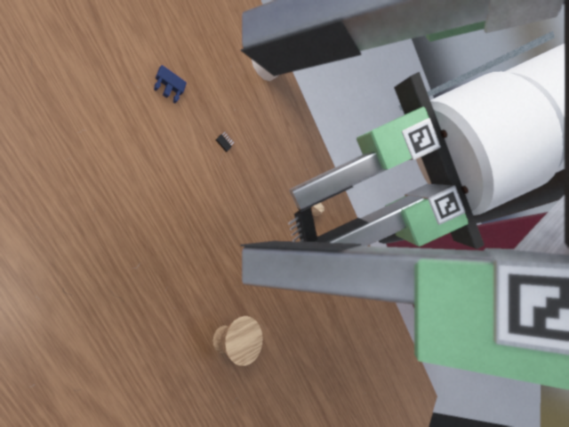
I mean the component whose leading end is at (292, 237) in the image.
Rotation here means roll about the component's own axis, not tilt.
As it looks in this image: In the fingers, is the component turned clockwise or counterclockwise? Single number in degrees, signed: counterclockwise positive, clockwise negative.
-14
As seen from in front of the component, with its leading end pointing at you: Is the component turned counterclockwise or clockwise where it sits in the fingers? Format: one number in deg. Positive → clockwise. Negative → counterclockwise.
14
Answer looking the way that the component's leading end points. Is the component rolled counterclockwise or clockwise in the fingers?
counterclockwise
